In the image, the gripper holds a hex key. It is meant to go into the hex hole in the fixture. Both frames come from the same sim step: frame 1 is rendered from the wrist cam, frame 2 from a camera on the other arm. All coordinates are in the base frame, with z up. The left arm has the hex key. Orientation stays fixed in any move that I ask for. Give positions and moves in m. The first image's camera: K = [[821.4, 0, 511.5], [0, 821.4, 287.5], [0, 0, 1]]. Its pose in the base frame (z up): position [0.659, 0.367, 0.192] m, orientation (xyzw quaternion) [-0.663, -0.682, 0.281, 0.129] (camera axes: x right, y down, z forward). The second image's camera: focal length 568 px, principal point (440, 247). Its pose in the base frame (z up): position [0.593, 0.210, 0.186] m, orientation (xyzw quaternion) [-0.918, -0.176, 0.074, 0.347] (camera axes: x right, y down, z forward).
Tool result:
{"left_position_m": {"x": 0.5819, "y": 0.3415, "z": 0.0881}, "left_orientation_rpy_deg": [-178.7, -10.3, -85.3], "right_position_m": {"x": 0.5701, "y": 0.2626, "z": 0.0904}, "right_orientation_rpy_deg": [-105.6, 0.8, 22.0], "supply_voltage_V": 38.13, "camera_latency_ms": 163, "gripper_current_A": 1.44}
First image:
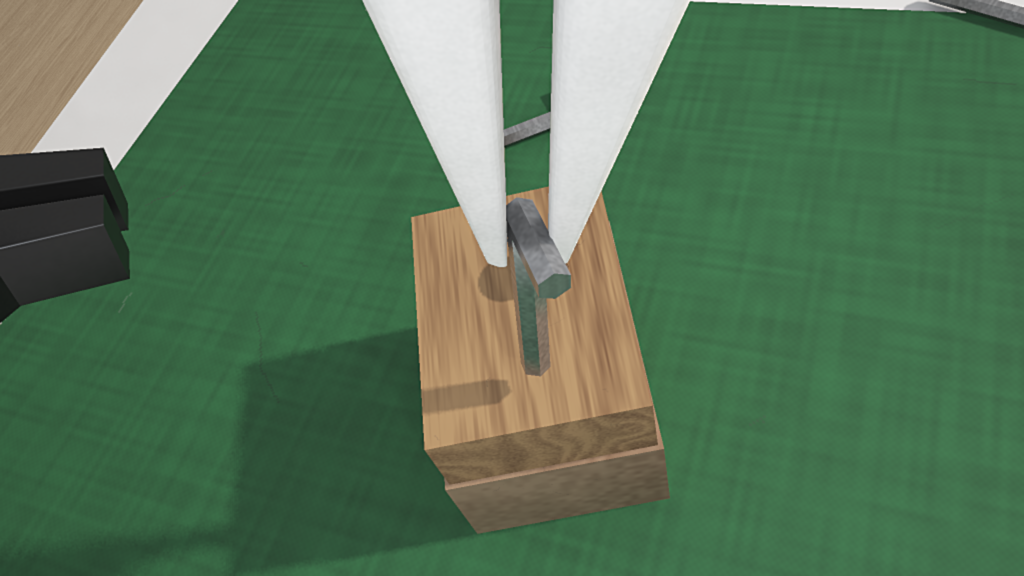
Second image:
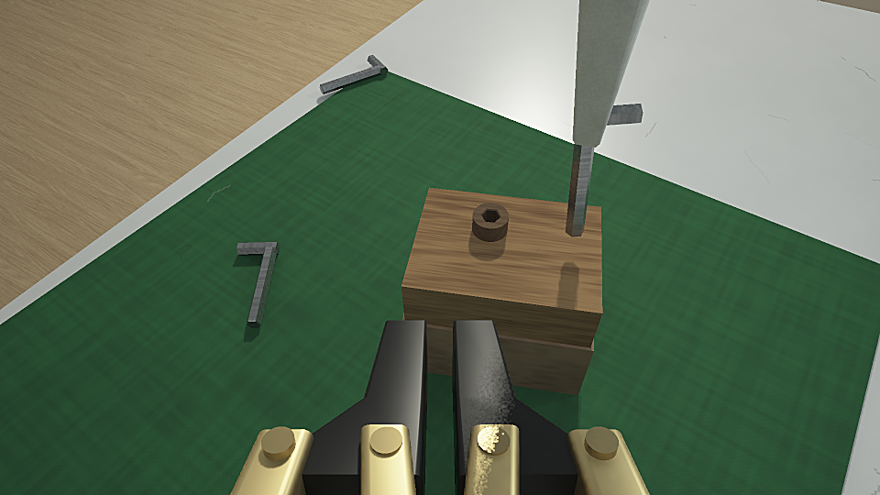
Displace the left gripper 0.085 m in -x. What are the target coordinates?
{"x": 0.4969, "y": 0.3415, "z": 0.0881}
